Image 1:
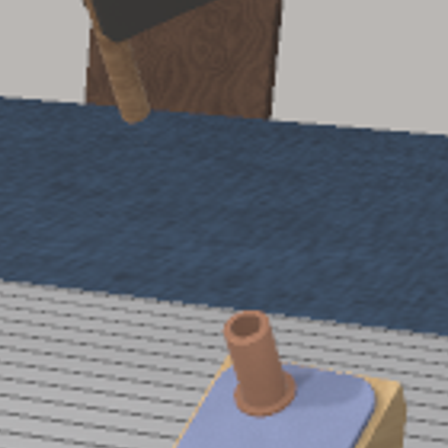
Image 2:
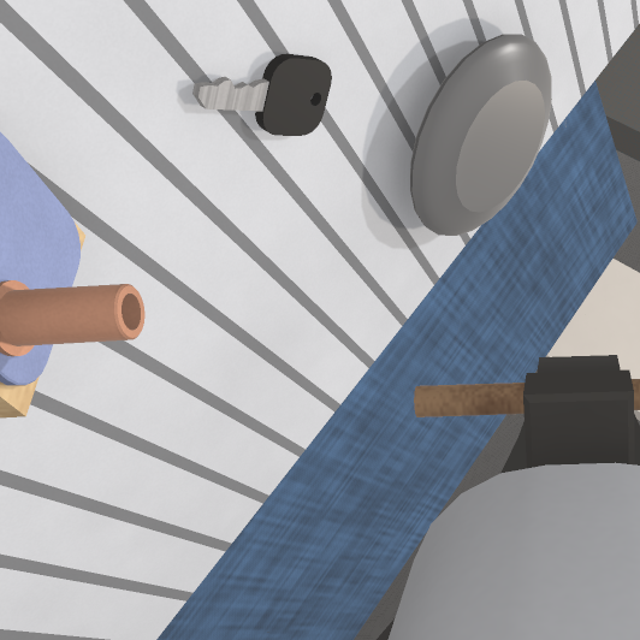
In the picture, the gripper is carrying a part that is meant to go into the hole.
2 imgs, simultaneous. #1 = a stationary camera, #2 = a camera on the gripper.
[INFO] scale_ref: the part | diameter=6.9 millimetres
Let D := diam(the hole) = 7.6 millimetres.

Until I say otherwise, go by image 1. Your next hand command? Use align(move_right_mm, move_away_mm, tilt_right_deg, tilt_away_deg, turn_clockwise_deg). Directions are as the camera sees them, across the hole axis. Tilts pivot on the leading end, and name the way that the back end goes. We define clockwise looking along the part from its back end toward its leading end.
align(10.7, -23.5, 0, -1, 0)
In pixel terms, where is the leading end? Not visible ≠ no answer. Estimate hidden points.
(135, 113)
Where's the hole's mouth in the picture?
(246, 325)
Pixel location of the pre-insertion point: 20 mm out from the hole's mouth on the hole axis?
(229, 267)
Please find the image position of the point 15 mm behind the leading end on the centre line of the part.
(120, 63)
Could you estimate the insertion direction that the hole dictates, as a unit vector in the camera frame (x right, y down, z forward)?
[0.34, 0.60, 0.72]
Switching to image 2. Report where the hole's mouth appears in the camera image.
(131, 311)
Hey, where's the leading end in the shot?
(417, 401)
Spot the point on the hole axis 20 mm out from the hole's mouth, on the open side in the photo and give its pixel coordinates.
(229, 306)
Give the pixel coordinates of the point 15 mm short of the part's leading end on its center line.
(485, 399)
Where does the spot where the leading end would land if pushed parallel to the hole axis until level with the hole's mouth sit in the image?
(167, 415)
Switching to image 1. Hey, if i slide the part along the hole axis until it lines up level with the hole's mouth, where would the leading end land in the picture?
(185, 277)
